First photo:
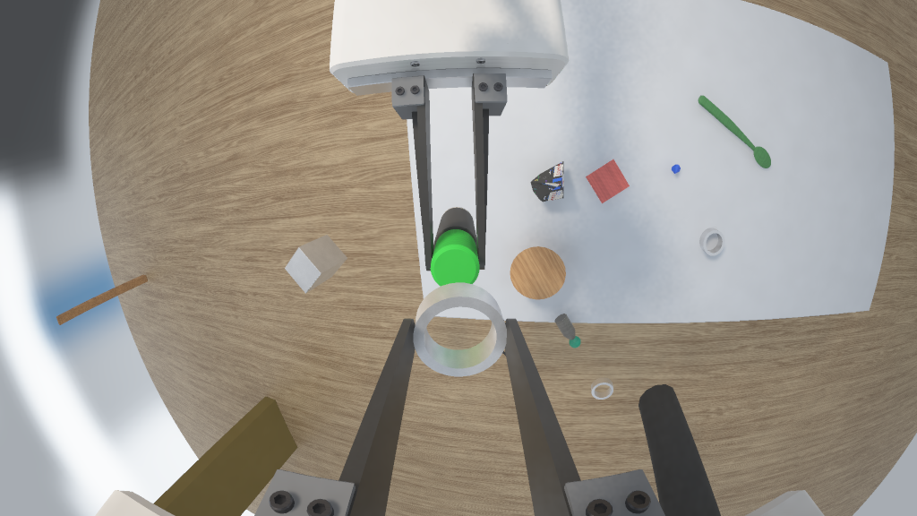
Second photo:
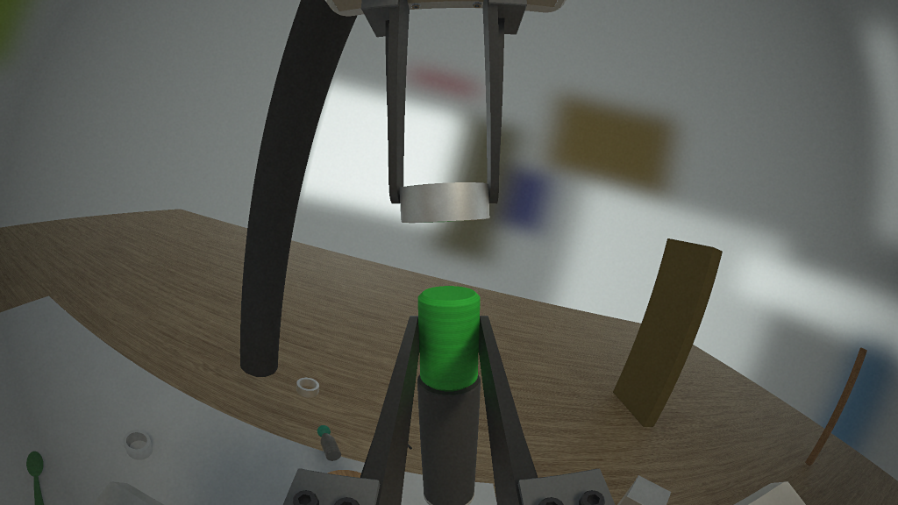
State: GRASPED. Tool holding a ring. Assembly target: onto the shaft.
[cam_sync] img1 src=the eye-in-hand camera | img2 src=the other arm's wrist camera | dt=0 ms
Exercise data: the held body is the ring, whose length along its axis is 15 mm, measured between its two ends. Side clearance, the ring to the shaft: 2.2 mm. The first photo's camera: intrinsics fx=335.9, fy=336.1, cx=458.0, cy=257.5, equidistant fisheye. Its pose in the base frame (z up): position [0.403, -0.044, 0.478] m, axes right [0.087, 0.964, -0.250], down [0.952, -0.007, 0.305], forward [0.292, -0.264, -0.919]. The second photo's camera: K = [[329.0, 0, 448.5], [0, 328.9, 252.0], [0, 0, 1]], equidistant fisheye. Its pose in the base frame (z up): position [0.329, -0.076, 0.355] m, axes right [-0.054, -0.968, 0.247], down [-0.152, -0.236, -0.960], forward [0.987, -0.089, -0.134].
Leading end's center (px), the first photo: (458, 322)
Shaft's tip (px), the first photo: (454, 269)
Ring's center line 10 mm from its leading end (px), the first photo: (459, 333)
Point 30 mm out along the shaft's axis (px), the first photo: (454, 292)
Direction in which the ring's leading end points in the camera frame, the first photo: [-0.04, -0.30, 0.95]
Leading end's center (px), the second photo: (445, 219)
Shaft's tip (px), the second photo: (449, 292)
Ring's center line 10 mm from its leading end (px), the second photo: (444, 197)
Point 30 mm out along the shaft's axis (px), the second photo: (449, 219)
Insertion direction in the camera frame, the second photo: [0.00, 0.99, 0.15]
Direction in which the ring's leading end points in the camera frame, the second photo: [0.04, 0.99, 0.14]
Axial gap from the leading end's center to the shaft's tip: 29.0 mm
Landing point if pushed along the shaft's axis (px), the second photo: (445, 283)
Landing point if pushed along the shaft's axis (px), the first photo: (459, 296)
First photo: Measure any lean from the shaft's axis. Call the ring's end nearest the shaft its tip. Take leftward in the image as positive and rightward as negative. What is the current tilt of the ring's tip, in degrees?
3°
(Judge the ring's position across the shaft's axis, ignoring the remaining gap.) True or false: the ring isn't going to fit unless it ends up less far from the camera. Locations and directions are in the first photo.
True
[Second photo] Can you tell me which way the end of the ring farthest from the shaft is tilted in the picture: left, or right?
Left
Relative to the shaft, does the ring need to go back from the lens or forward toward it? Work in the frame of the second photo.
Forward toward the lens, 15.5 mm.
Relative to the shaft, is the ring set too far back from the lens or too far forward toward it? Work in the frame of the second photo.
Too far back from the lens, 15.5 mm.
